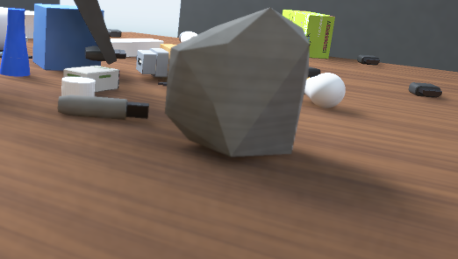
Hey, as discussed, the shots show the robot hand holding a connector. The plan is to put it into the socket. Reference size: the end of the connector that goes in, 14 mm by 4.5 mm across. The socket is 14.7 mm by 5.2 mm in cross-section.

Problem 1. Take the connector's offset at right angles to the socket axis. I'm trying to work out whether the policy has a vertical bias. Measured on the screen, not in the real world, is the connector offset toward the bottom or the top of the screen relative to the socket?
Top
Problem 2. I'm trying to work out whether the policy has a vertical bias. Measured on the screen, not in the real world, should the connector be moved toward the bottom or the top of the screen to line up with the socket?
Bottom
